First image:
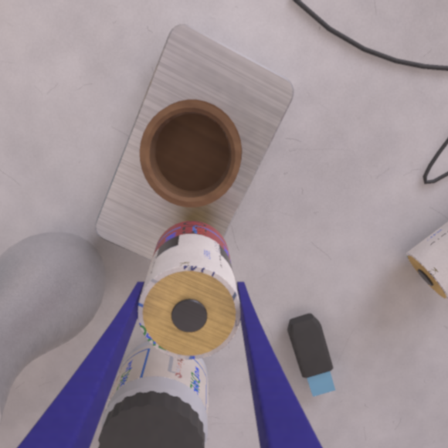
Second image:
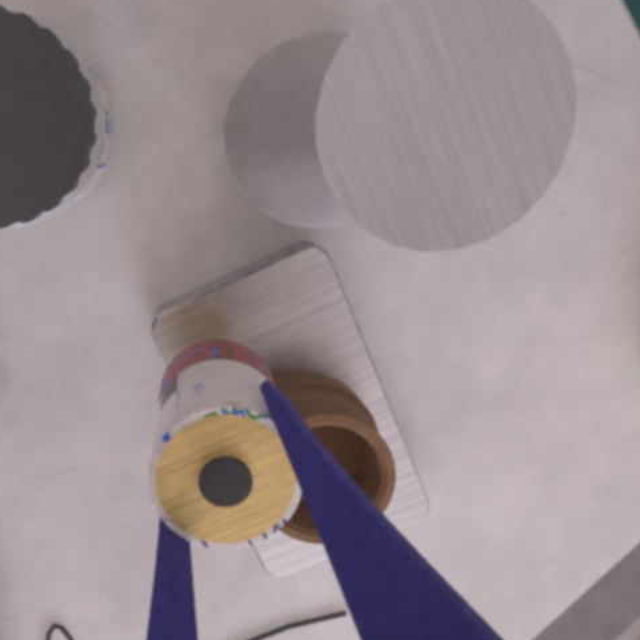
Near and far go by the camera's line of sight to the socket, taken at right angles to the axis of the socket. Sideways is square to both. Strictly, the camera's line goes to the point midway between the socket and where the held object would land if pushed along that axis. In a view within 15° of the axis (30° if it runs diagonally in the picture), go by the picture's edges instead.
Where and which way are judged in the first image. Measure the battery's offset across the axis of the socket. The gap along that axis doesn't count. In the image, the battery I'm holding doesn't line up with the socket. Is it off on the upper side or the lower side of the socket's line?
lower
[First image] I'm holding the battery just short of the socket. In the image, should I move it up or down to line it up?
up
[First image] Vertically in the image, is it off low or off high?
Low
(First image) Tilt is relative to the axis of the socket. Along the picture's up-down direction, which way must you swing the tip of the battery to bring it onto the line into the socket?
Downward
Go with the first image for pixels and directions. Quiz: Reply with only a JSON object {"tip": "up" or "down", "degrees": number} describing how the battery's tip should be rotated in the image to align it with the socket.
{"tip": "down", "degrees": 2}
